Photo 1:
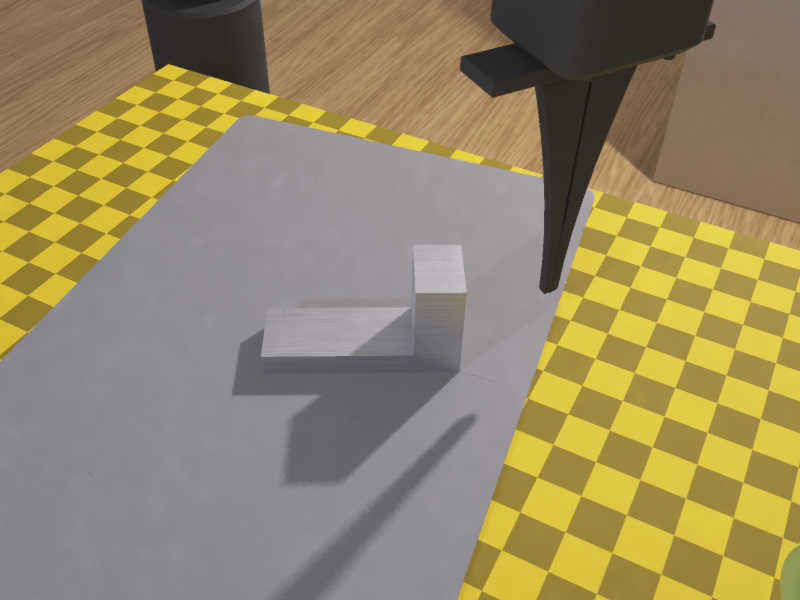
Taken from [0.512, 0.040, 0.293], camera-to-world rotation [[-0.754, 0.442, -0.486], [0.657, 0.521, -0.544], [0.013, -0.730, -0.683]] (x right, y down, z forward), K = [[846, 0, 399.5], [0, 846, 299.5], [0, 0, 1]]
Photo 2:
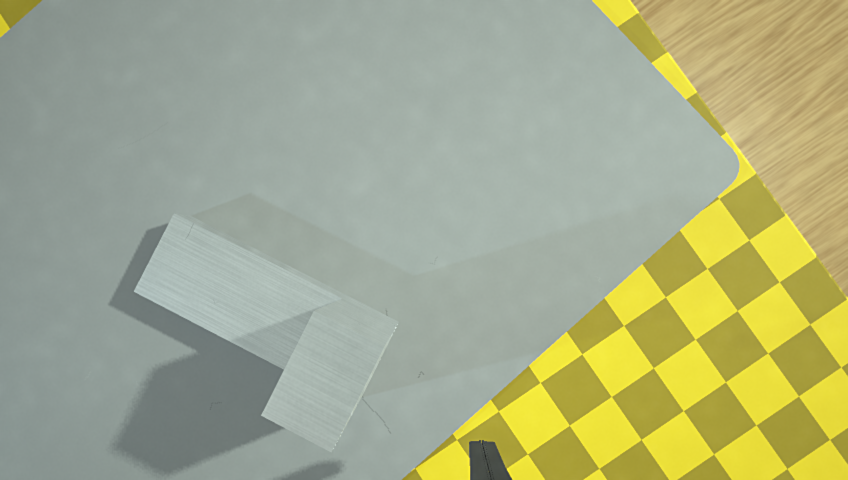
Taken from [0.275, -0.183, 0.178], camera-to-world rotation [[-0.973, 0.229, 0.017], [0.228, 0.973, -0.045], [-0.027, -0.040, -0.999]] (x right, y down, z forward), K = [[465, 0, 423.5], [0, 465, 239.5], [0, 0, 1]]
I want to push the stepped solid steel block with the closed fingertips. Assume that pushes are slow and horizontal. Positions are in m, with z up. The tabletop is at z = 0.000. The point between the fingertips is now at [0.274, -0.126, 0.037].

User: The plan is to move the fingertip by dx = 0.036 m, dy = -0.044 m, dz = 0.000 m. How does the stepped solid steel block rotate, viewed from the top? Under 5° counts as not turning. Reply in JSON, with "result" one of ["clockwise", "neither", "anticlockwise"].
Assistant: {"result": "anticlockwise"}

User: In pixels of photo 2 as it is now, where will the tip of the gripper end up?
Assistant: [332, 330]

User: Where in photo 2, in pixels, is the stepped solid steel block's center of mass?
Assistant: [297, 330]

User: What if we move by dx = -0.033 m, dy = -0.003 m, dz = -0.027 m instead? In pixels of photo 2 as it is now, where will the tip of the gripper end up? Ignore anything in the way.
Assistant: [561, 387]
